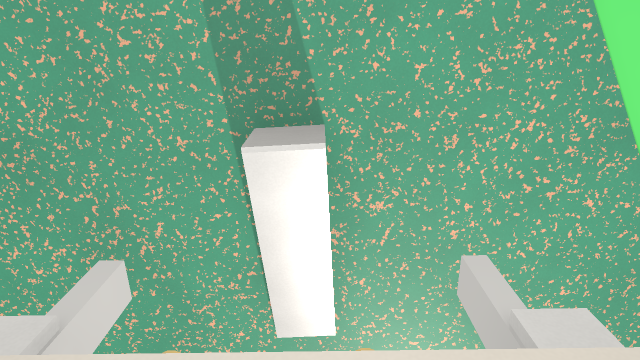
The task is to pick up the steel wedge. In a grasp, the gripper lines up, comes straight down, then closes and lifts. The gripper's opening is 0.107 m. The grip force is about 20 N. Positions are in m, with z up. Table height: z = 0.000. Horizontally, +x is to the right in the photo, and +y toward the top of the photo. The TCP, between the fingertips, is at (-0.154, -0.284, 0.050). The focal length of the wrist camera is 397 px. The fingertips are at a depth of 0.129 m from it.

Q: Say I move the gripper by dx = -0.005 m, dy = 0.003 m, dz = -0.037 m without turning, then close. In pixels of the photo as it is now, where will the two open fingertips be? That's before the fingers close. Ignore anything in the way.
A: (157, 220) and (417, 216)

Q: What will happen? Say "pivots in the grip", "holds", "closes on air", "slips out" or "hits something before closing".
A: holds
